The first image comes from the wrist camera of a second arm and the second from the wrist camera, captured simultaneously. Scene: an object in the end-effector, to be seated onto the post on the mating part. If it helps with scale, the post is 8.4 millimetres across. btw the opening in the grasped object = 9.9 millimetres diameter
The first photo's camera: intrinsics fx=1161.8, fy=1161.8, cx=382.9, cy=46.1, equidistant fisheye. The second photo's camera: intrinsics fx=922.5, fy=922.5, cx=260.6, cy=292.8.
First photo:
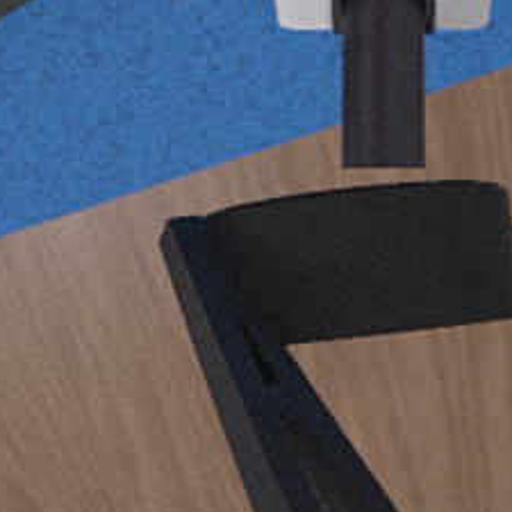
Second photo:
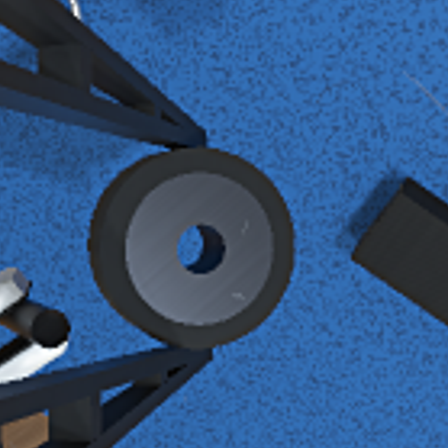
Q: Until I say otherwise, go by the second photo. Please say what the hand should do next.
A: Tilt the object's back end 3° toward the top of the picture and 10° away from the viewer, pivoting on its leading end. Move the object 25 mm toward the bottom of the picture and 21 mm toward the viewer. Then guide it straight on.

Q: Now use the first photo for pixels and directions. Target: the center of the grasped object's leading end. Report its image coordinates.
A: [351, 206]

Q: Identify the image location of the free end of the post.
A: [383, 168]

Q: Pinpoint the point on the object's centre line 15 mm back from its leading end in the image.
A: [365, 321]

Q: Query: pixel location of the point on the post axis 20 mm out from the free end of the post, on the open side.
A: [383, 364]

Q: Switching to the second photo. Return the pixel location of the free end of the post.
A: [50, 329]

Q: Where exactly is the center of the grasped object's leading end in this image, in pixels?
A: [180, 244]

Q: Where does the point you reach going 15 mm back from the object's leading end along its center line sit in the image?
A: [198, 248]

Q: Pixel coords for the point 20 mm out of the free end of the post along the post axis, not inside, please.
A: [81, 343]

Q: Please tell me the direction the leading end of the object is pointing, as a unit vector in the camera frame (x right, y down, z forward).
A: [-0.33, -0.11, 0.94]

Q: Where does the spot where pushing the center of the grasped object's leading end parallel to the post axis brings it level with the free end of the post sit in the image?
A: [171, 242]

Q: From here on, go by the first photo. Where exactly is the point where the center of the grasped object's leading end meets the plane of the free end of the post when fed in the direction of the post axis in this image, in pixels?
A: [351, 169]

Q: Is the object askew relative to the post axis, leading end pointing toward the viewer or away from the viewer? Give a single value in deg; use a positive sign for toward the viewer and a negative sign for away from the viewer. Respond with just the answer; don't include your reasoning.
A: -8
